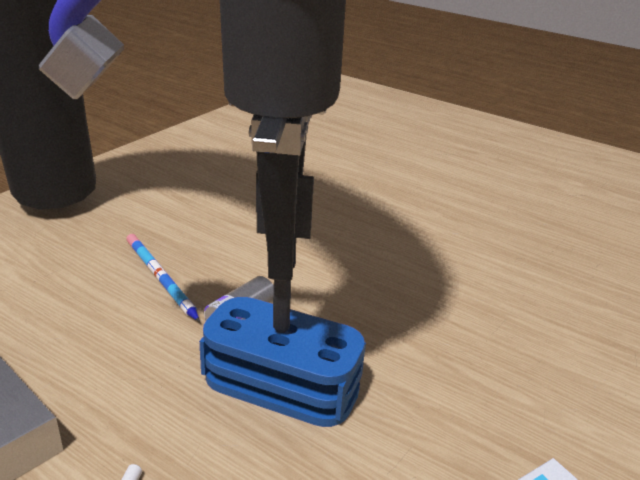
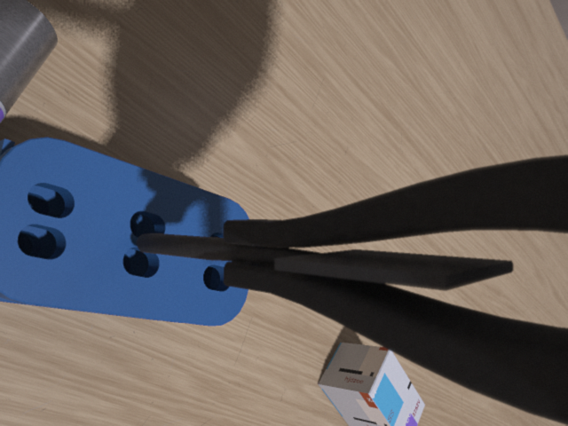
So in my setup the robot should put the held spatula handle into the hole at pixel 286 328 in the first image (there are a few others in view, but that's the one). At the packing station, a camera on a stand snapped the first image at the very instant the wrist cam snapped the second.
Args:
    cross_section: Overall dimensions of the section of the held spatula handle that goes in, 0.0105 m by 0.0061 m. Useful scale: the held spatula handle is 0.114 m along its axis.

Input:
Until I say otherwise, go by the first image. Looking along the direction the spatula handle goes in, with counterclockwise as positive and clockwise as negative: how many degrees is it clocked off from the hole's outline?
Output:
15.2°

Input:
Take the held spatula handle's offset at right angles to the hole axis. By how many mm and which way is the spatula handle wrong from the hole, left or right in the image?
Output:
4 mm left

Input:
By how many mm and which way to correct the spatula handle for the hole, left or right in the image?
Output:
4 mm right

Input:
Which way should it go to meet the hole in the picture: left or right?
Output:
Right

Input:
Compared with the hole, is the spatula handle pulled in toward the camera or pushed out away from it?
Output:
Pulled in

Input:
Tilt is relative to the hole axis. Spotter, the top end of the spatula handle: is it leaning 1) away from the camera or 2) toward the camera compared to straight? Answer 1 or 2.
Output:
2

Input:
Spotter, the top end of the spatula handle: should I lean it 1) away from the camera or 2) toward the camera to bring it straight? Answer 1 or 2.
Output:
1
